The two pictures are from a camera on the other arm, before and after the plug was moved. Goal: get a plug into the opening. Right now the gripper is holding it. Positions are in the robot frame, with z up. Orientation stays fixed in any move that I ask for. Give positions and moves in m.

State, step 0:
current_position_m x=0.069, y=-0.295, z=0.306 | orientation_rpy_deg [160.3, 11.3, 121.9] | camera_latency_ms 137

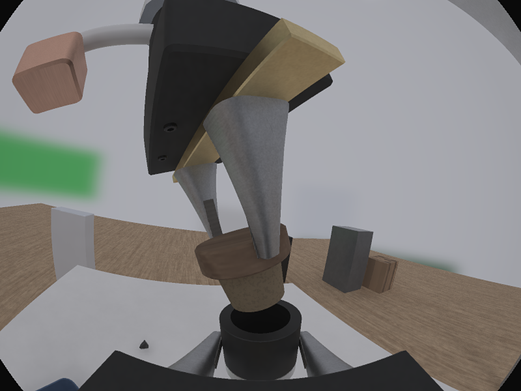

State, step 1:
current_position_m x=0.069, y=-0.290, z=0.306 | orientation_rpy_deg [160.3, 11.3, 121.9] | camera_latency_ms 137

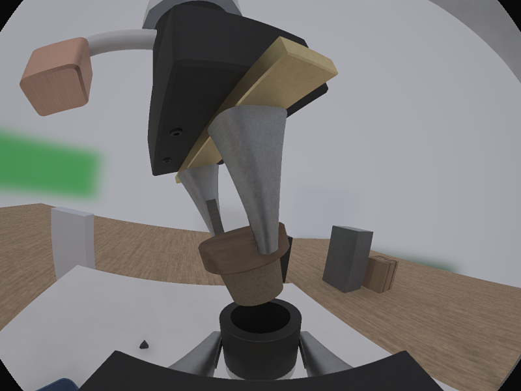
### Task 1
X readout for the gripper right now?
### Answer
0.069 m

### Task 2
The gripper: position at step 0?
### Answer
x=0.069, y=-0.295, z=0.306
